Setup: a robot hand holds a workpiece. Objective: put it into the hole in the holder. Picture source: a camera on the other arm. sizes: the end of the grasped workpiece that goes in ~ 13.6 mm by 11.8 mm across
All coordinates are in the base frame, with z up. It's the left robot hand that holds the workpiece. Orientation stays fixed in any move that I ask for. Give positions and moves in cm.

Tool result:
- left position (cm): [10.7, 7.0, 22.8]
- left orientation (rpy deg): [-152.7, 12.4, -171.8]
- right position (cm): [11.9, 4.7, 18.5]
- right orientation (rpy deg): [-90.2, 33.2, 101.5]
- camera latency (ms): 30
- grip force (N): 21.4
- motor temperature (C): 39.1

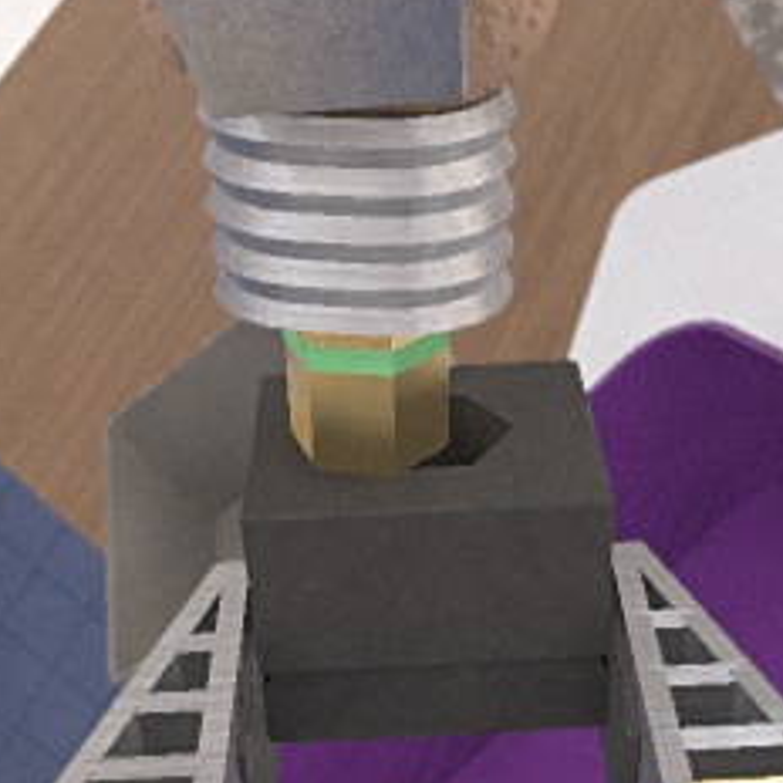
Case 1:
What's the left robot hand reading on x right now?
10.7 cm

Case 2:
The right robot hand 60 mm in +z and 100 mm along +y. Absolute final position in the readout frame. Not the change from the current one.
[11.9, 14.7, 24.5]
